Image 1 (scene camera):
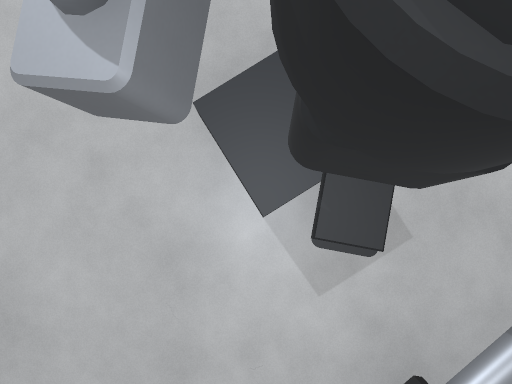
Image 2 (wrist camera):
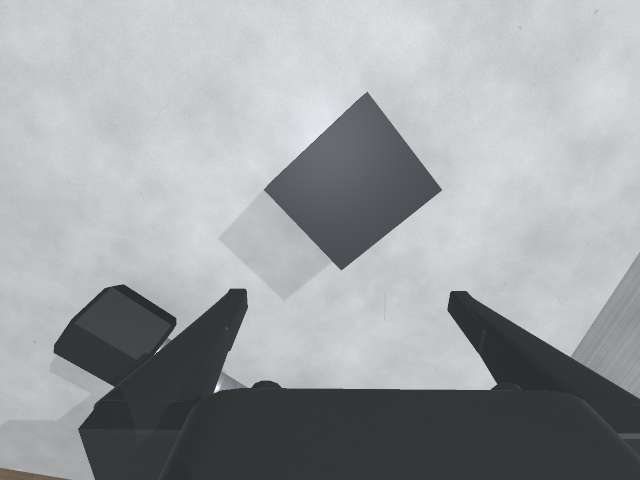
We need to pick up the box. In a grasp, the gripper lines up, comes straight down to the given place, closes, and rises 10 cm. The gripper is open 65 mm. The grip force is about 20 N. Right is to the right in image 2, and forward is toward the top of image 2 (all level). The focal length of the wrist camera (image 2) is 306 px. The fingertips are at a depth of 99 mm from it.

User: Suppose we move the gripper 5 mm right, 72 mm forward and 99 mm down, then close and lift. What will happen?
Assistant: A finger catches its edge, and pushes it aside.

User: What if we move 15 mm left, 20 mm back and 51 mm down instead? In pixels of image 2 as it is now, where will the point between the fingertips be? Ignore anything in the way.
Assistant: (308, 282)

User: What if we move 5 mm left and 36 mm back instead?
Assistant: (330, 386)
